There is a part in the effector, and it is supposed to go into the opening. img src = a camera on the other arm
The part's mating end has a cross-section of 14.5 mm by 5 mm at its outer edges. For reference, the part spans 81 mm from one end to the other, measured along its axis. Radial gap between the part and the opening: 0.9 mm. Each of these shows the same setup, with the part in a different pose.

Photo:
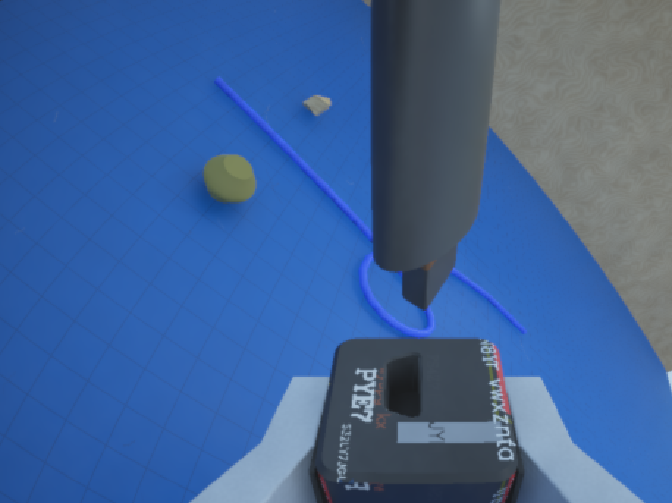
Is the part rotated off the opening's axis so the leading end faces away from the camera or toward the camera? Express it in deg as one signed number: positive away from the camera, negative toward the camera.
0.0
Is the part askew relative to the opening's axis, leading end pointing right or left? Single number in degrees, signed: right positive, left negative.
-2.1
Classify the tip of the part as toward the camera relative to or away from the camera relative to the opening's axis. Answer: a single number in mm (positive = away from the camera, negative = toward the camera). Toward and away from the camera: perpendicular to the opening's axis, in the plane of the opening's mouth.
2.1
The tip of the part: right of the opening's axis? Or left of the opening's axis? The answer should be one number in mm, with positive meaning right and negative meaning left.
4.6

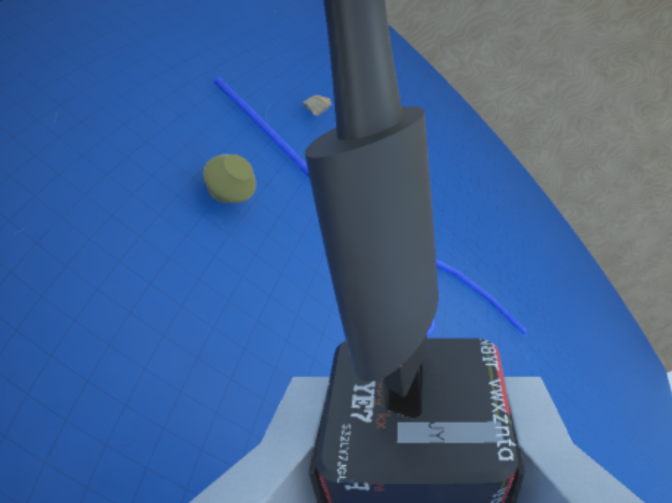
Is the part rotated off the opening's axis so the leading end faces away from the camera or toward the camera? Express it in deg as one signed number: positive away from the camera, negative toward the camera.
-3.4
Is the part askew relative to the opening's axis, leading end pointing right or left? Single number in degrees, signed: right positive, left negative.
4.8
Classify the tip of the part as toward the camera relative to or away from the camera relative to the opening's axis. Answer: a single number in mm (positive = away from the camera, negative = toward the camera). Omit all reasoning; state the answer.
1.8
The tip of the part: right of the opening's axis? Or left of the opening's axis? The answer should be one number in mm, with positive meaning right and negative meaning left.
0.7

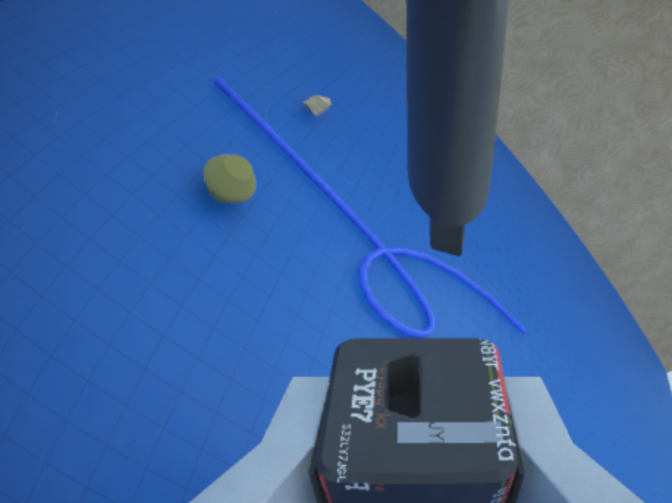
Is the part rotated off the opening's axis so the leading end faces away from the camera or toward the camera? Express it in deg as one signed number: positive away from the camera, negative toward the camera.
7.7
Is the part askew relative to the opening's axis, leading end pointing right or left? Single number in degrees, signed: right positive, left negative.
-0.3
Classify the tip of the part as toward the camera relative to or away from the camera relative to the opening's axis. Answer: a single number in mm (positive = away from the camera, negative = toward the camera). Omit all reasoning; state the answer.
8.0
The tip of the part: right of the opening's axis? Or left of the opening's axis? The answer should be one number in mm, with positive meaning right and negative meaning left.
7.2

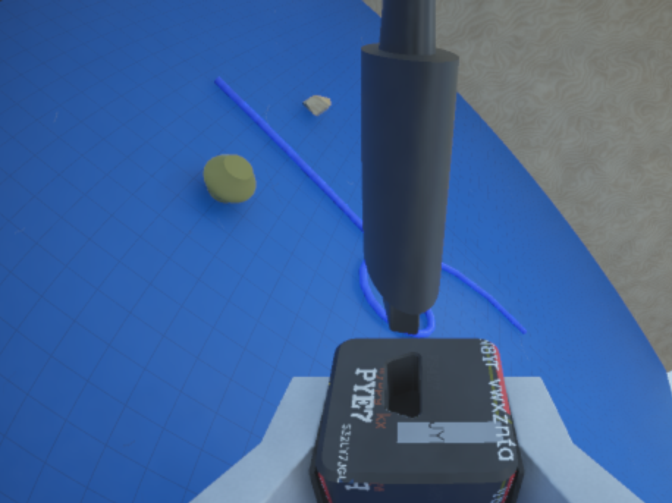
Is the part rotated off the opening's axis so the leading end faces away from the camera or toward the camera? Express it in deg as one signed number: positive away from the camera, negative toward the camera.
0.0
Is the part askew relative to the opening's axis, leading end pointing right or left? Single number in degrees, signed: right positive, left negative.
-2.5
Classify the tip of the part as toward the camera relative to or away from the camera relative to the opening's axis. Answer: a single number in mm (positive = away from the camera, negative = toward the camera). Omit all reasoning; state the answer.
6.9
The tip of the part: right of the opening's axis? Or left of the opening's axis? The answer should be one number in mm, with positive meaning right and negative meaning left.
-0.3

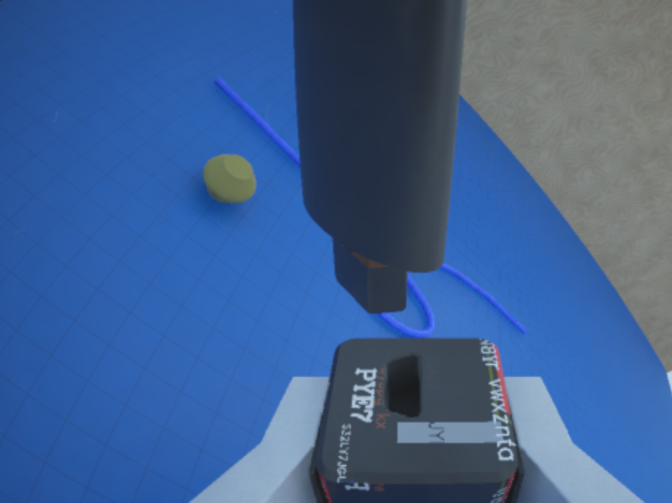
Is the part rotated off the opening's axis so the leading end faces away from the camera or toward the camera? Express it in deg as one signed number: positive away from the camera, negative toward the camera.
-1.1
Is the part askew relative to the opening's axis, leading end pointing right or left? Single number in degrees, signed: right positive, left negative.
-2.8
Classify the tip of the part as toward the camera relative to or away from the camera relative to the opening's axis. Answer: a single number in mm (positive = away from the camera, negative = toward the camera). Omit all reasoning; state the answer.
-4.7
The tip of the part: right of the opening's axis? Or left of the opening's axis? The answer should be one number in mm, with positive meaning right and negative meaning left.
-5.2

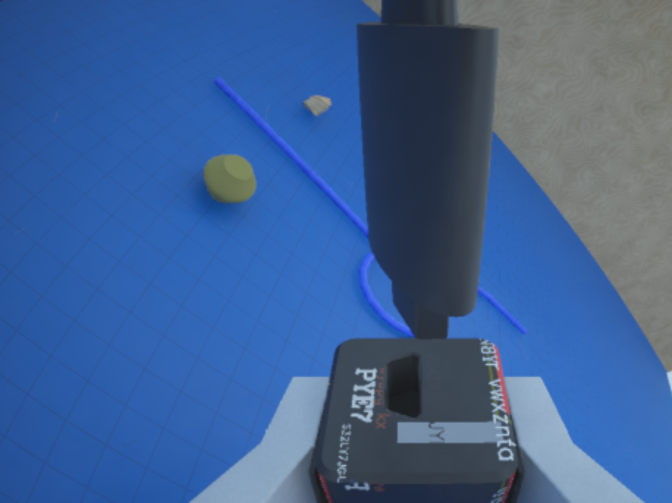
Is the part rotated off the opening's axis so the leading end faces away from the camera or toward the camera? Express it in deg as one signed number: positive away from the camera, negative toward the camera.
0.0
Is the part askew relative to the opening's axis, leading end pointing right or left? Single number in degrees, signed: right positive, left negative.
0.0
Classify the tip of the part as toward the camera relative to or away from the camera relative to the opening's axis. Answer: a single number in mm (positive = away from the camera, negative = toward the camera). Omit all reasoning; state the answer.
0.5
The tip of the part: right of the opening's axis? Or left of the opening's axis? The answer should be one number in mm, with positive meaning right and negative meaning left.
2.8

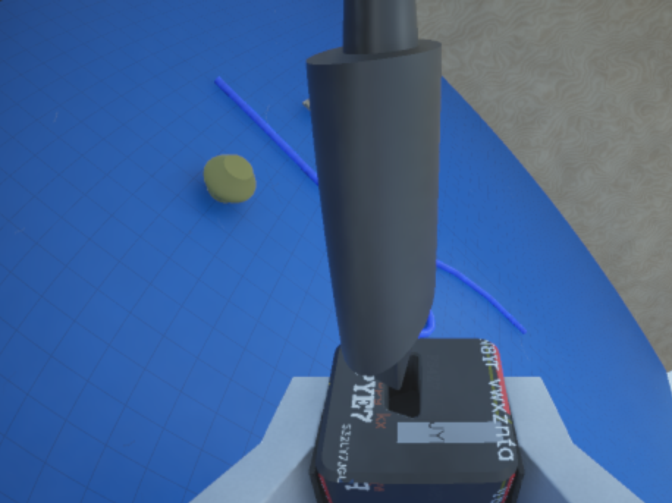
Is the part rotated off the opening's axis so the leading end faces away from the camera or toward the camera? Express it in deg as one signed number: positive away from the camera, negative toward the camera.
0.0
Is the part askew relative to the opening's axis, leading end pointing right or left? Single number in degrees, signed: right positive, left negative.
0.0
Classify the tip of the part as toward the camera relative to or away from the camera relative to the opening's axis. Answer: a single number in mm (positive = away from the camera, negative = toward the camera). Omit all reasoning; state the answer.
-6.4
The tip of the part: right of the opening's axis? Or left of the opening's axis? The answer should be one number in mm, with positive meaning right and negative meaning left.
-1.2

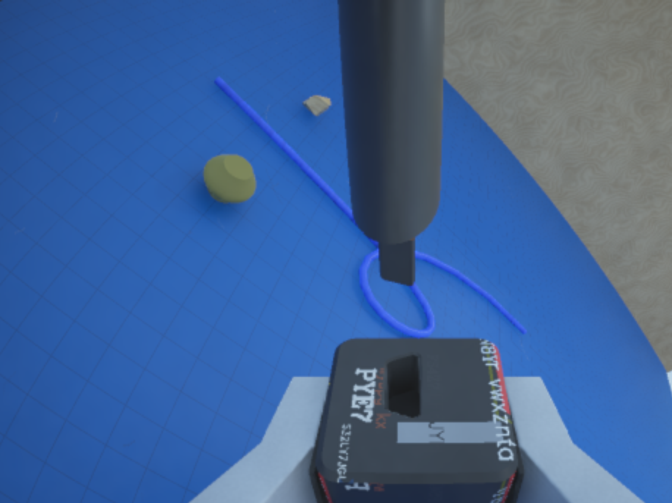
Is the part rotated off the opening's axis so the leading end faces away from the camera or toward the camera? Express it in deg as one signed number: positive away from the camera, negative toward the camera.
0.0
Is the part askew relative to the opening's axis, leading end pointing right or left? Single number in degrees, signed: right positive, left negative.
0.0
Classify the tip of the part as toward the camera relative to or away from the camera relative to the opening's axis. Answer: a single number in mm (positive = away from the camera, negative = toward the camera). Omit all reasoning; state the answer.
0.0
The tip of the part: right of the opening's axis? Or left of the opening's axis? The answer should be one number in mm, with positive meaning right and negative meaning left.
0.0
